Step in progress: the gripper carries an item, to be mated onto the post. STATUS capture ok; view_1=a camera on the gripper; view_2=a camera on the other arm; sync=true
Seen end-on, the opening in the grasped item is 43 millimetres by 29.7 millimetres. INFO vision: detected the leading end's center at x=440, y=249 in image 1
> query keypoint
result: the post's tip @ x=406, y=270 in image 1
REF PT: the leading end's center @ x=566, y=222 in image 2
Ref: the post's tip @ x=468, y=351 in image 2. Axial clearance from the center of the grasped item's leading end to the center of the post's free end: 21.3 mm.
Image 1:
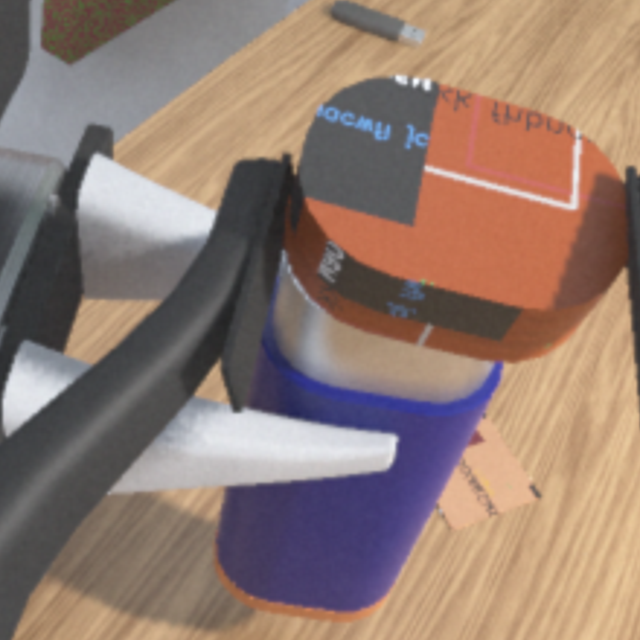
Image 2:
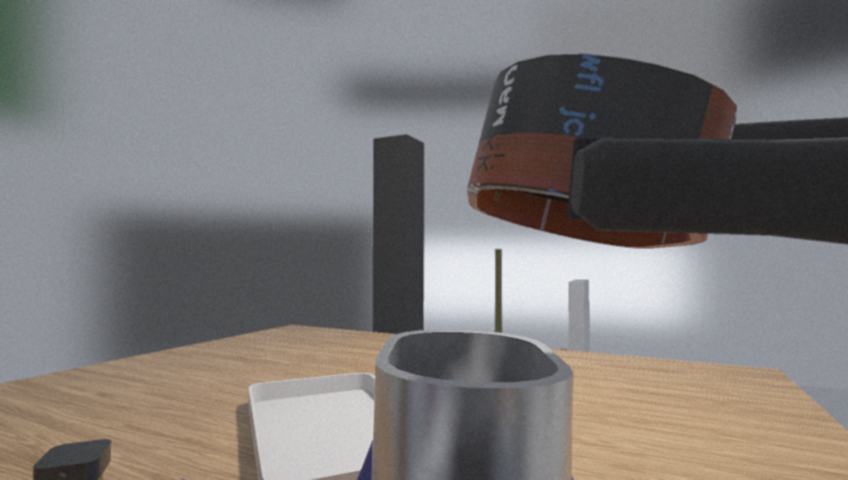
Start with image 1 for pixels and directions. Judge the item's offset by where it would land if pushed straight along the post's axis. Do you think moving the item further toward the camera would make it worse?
Yes

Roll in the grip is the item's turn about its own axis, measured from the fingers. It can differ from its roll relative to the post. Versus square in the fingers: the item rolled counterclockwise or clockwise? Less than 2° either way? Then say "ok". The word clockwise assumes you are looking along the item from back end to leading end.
clockwise

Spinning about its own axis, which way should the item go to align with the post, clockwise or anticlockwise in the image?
It should go anticlockwise.

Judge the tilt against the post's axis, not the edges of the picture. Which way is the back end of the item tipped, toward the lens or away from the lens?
Toward the lens
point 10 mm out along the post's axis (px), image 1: x=420, y=230
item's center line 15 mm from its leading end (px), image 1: x=468, y=193
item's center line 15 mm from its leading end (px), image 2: x=588, y=133
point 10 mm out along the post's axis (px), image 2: x=470, y=289
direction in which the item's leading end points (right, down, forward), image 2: [-0.25, 0.97, -0.02]
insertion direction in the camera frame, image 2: [-0.03, 1.00, -0.03]
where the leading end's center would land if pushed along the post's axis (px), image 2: x=563, y=354
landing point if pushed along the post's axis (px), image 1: x=406, y=338

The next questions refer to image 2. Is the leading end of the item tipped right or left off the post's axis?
left

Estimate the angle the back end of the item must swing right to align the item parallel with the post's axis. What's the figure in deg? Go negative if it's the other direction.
-13
